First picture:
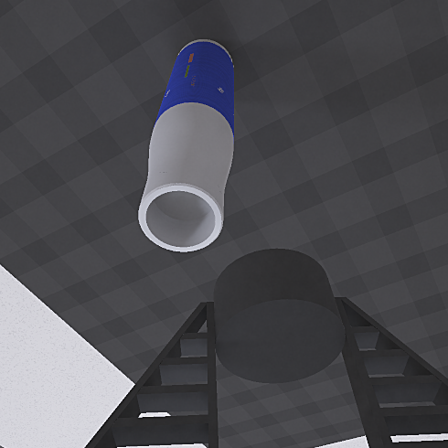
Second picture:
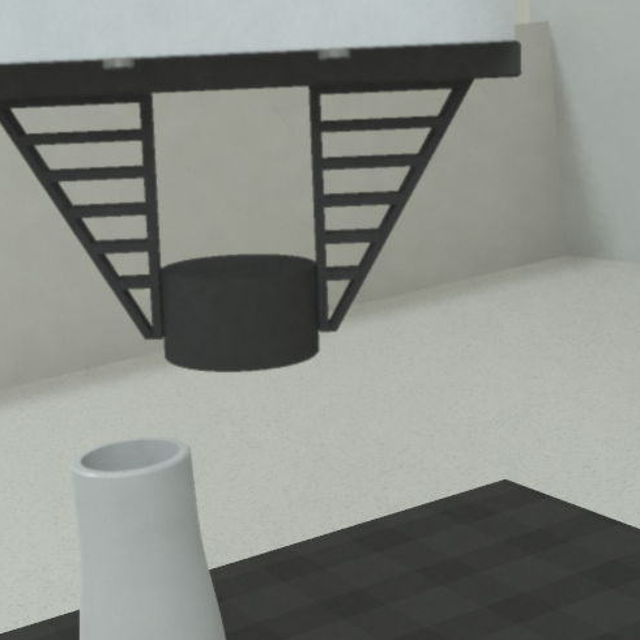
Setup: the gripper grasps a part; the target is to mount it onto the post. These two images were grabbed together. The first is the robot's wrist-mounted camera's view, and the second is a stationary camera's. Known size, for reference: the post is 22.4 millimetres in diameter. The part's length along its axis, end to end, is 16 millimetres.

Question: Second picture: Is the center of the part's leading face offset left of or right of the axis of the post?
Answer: right
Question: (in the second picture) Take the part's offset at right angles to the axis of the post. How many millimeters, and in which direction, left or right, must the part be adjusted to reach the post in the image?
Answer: 22.2 mm, left
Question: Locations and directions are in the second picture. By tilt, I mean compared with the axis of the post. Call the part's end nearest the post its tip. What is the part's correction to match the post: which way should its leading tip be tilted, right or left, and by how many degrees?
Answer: Right, 3 degrees
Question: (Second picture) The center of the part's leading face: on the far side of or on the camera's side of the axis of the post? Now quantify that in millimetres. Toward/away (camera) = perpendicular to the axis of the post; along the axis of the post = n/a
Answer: 9.4 mm to the camera's side
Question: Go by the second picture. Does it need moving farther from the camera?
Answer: Yes.
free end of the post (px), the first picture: [180, 220]
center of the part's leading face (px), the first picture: [270, 291]
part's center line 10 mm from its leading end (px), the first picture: [276, 324]
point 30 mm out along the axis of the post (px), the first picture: [167, 304]
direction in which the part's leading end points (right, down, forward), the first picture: [-0.03, -0.60, 0.80]
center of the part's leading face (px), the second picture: [242, 353]
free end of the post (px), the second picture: [130, 454]
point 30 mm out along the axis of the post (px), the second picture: [111, 295]
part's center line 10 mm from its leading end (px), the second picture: [239, 298]
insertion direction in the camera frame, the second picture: [0.10, 0.99, 0.12]
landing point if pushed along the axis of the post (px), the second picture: [253, 455]
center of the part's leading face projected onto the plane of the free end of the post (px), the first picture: [266, 242]
